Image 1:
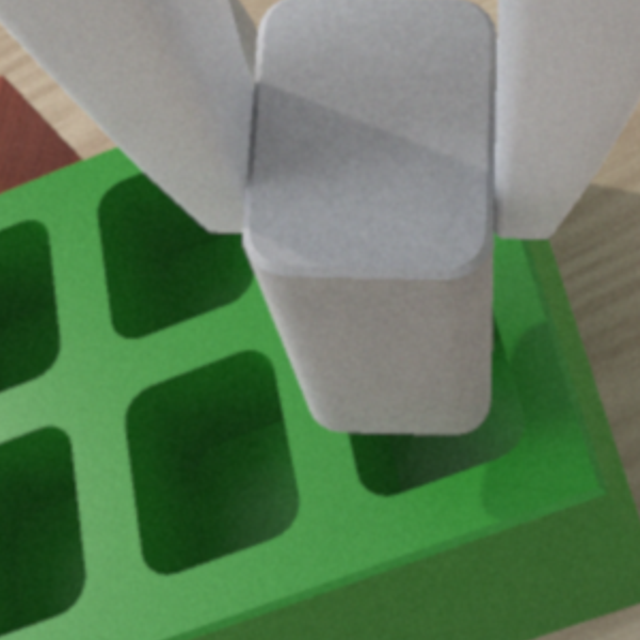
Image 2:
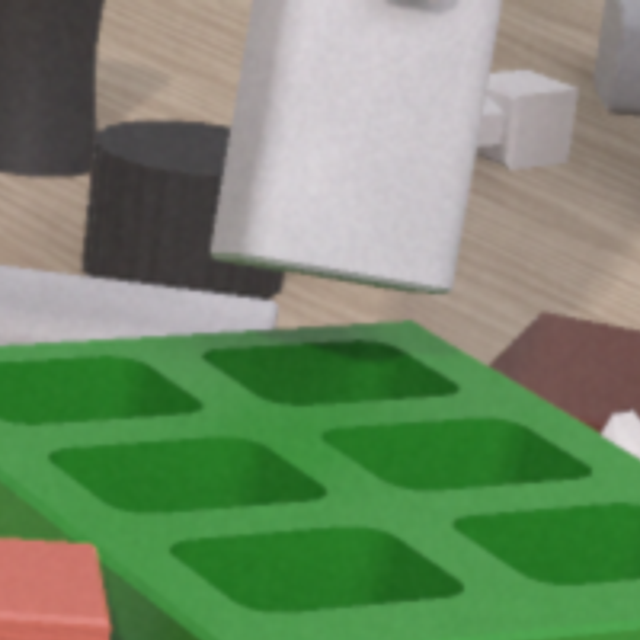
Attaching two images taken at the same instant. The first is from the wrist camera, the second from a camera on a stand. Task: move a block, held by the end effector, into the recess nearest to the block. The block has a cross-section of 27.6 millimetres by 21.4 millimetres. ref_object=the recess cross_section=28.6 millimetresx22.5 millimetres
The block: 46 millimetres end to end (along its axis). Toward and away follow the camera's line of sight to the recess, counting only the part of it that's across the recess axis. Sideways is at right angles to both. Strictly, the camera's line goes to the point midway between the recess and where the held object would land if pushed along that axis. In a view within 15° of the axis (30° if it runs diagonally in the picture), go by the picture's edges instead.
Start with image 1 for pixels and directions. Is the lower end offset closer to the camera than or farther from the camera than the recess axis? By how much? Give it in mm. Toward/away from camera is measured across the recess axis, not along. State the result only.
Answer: 0 mm

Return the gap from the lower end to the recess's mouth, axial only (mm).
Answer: 12

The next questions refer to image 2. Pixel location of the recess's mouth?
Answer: (330,372)

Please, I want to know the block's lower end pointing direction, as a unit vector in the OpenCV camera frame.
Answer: [-0.16, 0.98, 0.12]

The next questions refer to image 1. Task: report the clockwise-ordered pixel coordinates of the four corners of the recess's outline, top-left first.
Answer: (322,319), (478,260), (533,446), (364,506)

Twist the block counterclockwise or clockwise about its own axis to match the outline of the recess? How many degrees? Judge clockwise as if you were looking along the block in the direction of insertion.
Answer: 16° counterclockwise

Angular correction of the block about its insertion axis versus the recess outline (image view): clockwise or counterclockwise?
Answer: counterclockwise

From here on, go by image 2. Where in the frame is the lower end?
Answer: (329,276)

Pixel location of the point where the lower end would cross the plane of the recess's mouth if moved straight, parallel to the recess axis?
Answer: (317,368)

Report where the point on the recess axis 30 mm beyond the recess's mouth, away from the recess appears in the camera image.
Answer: (360,138)

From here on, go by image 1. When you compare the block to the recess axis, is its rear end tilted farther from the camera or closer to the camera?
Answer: Closer

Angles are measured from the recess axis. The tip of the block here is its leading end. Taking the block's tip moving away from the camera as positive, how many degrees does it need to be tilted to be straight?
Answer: -16°

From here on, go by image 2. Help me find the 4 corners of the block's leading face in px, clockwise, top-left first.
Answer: (209,258), (249,260), (452,295), (405,292)

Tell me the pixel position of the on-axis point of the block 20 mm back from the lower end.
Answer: (356,115)

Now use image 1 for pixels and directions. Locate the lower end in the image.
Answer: (402,325)

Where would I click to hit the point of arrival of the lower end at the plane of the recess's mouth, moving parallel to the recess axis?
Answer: (434,369)

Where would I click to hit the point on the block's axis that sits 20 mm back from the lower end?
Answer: (392,255)

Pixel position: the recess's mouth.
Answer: (422,380)

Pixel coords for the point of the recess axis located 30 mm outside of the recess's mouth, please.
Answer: (333,259)

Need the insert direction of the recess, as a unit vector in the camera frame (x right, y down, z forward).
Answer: [0.27, 0.39, 0.88]

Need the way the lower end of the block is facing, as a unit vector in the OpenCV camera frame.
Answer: [-0.01, 0.28, 0.96]

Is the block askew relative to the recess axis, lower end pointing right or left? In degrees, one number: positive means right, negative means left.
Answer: -10

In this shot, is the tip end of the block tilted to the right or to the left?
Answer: It's tilted to the left.

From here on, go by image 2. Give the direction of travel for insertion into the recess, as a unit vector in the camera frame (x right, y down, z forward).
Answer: [-0.09, 0.90, 0.42]

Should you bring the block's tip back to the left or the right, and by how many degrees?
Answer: The right, 2°

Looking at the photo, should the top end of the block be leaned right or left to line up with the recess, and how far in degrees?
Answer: Left, 2°
